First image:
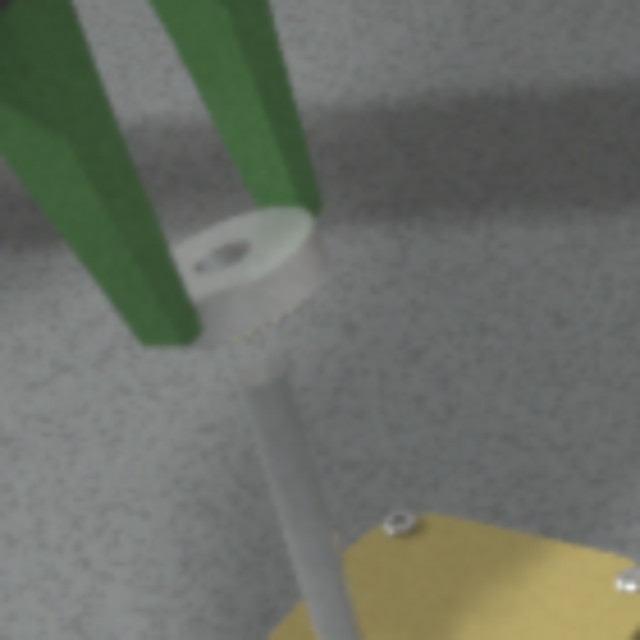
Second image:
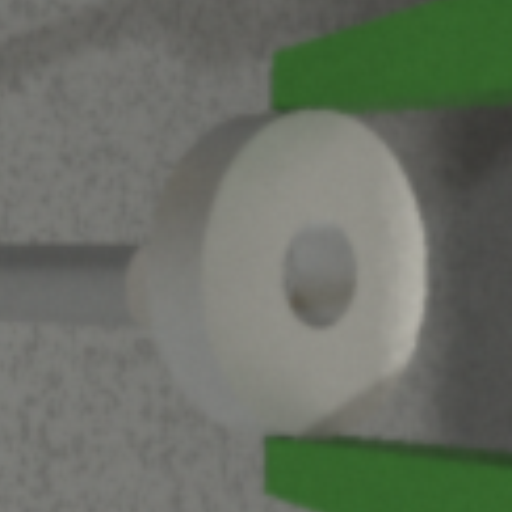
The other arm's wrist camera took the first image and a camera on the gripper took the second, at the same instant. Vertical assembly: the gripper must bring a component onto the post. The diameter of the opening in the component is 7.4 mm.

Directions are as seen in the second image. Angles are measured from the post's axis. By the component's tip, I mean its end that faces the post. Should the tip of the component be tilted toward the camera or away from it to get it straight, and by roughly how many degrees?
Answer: Toward the camera, 14°
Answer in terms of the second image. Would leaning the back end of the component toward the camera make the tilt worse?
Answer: Yes
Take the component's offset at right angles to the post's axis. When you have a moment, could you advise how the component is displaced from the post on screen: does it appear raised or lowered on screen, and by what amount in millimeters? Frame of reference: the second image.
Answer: Raised, 1 mm
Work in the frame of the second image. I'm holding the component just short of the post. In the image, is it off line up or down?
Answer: up
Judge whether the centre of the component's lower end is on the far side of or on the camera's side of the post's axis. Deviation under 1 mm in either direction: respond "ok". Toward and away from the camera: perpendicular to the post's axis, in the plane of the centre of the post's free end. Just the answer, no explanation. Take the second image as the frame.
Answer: ok
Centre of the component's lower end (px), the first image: [245, 298]
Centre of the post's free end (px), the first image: [260, 370]
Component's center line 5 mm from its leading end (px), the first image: [225, 262]
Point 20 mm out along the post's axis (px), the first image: [216, 225]
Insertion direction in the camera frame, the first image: [0.10, 0.73, 0.68]
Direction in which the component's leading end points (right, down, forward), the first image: [0.32, 0.76, 0.57]
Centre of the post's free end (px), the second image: [149, 286]
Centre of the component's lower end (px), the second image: [260, 272]
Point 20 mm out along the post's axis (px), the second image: [400, 293]
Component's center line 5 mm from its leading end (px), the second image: [313, 273]
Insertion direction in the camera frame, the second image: [-0.76, -0.01, 0.65]
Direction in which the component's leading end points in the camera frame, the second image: [-0.58, -0.01, 0.82]
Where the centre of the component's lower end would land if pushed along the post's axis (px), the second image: [149, 270]
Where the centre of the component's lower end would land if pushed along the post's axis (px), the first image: [265, 365]
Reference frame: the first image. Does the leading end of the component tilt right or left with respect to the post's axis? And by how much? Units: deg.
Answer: 10 degrees right
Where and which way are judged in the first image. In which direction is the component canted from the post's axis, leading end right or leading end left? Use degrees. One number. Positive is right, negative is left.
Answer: 10
